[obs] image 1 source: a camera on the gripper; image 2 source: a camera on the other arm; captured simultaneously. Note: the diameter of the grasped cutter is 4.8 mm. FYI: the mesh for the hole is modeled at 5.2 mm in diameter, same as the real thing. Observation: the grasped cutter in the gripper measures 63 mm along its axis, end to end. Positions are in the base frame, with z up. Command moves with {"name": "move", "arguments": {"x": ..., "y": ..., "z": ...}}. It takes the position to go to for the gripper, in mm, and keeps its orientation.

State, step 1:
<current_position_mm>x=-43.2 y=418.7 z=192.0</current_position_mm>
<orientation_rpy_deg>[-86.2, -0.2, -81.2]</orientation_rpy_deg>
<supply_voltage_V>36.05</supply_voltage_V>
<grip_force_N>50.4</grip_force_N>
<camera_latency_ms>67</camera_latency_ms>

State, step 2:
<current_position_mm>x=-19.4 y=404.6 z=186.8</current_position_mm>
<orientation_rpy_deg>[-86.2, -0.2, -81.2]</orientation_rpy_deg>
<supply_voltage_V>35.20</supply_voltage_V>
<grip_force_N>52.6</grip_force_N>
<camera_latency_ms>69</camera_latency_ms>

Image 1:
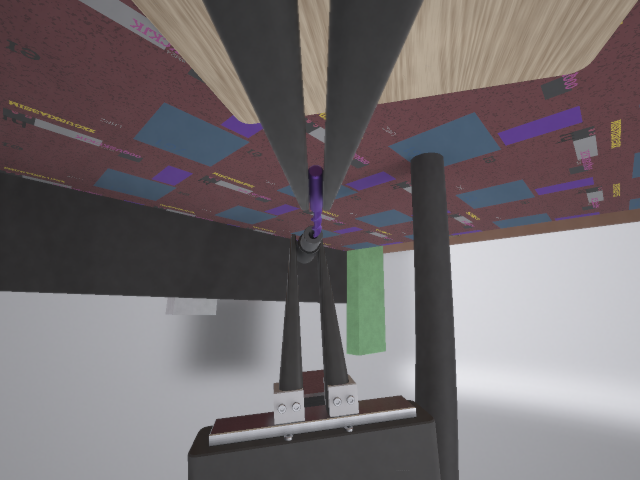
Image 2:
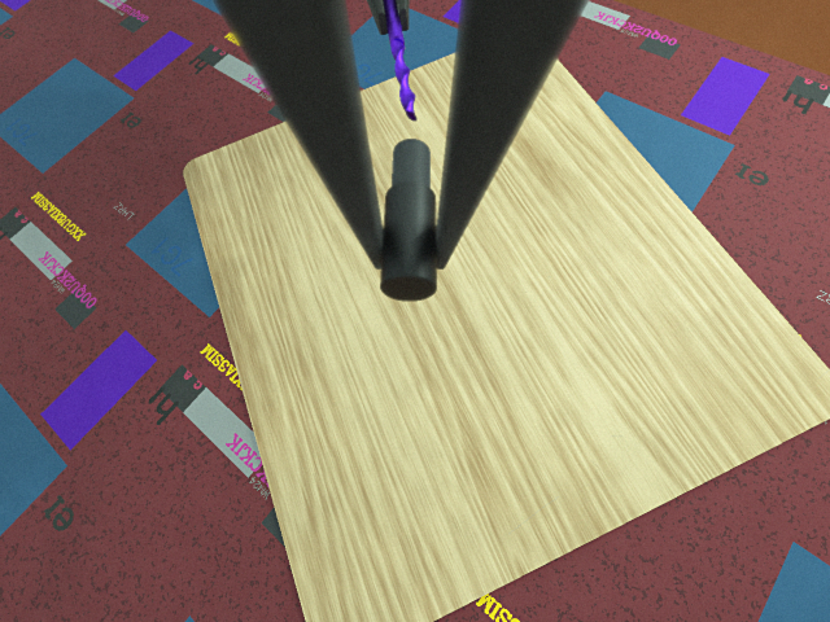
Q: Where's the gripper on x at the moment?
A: -19.4

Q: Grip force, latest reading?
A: 52.6 N
